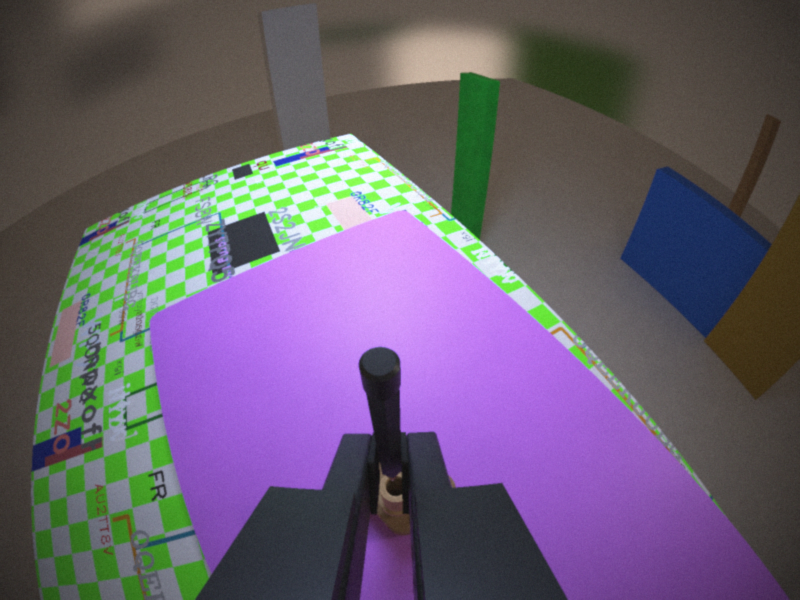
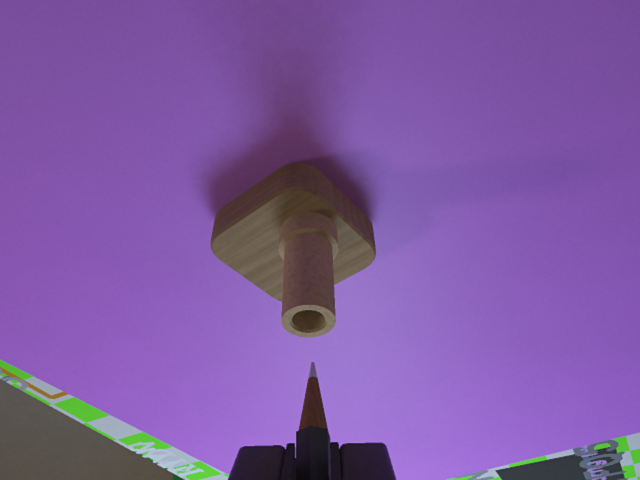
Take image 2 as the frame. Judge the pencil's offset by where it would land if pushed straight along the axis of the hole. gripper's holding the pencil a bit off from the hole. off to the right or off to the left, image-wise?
to the right
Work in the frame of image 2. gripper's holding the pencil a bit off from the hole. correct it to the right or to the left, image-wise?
to the left
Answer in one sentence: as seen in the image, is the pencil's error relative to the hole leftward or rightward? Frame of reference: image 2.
Its error is rightward.
